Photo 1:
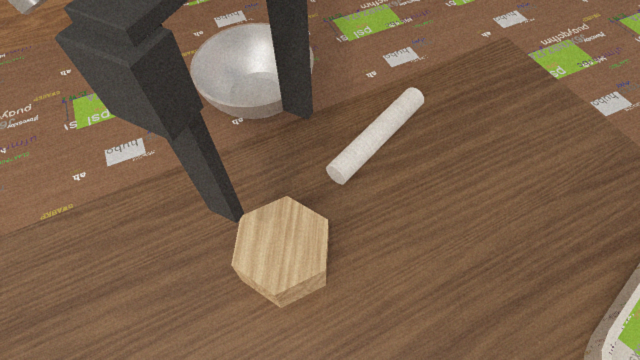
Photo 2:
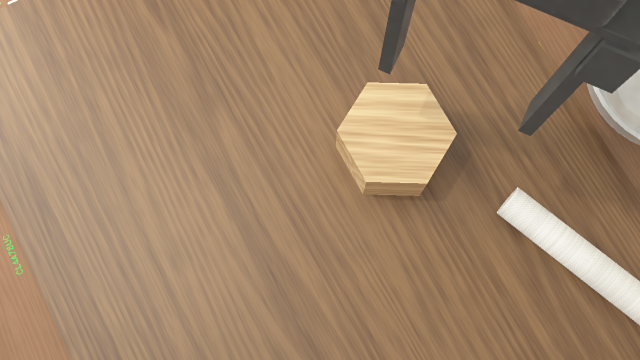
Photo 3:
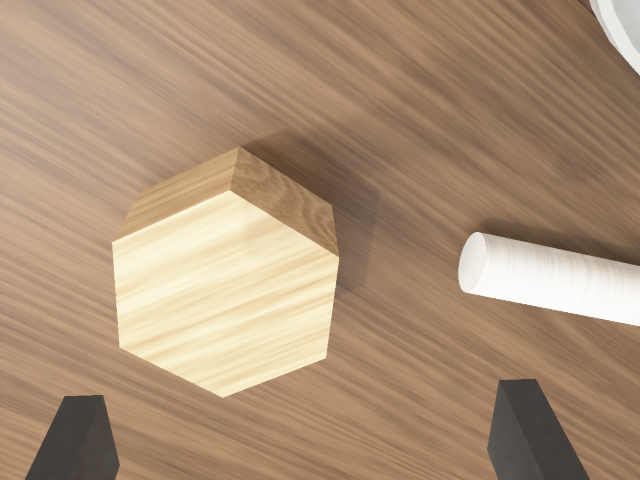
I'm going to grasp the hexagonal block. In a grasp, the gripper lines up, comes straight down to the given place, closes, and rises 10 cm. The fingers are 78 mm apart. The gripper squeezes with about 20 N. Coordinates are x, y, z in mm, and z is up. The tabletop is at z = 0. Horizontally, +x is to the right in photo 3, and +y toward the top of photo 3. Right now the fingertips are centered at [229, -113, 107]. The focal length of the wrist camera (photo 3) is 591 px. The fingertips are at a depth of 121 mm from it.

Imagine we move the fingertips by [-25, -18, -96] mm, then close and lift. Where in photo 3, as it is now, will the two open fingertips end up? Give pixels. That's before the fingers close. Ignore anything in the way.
[119, 267] and [336, 261]

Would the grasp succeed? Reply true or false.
true

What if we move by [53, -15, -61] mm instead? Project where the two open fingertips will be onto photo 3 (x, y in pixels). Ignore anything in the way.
[347, 311] and [595, 303]

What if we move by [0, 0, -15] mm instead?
[130, 378] and [472, 366]

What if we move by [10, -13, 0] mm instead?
[170, 473] and [530, 458]

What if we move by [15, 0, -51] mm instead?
[213, 290] and [488, 281]

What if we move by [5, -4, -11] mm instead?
[150, 405] and [496, 392]

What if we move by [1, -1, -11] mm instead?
[130, 397] and [481, 384]

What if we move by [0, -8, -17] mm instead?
[138, 400] and [468, 388]
